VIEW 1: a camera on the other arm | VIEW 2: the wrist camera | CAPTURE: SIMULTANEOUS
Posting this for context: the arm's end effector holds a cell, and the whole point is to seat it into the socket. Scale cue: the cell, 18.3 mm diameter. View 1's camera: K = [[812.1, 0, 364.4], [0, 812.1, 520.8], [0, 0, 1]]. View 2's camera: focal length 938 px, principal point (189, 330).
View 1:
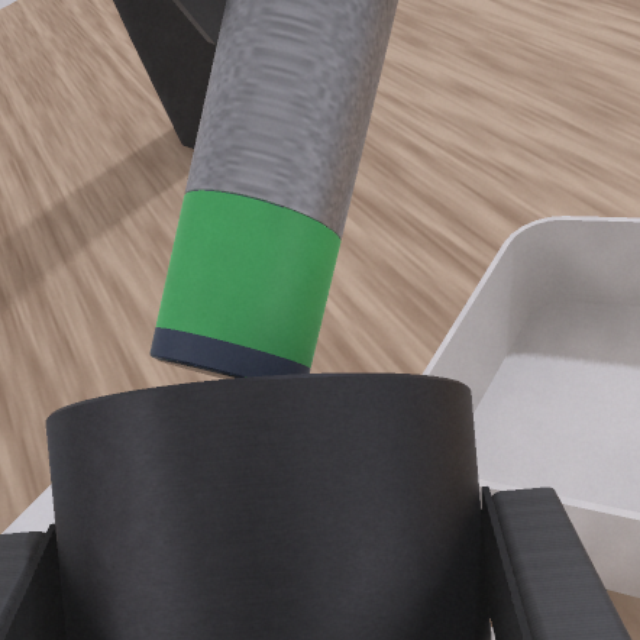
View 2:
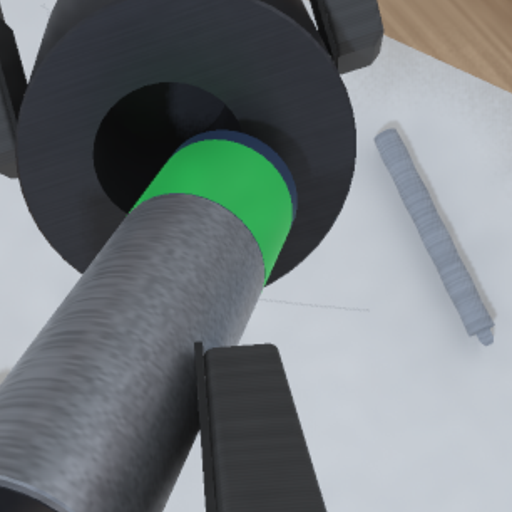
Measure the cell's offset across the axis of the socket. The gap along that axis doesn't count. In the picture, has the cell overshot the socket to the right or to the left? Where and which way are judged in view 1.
It has overshot to the left.

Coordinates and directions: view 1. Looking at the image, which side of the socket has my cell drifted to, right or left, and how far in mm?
Left, 6 mm

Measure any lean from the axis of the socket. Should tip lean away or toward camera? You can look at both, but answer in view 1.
toward

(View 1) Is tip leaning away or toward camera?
away

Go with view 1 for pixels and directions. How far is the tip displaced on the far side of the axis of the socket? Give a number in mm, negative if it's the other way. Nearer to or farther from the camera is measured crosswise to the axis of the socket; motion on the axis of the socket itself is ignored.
7

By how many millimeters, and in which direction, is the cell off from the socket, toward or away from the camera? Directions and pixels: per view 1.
7 mm away from the camera

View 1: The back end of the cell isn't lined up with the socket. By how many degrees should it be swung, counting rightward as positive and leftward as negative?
-18°

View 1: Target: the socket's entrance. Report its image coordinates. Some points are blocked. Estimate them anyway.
(279, 405)

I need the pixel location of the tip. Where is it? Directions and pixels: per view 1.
(227, 378)

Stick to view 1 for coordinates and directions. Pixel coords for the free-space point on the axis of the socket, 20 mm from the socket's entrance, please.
(263, 222)

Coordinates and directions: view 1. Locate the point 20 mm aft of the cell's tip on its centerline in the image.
(267, 206)

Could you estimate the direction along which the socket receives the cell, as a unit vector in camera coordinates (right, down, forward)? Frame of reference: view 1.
[0.09, 1.00, 0.03]

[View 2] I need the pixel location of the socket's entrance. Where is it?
(169, 157)

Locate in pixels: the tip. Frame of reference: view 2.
(230, 194)

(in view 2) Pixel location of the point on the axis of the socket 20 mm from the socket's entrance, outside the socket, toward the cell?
(173, 226)

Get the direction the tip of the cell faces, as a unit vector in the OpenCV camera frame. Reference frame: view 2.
[0.30, -0.56, 0.77]

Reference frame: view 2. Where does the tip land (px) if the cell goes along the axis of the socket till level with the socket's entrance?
(227, 180)

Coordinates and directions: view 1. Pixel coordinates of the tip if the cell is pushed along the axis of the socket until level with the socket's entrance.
(231, 416)
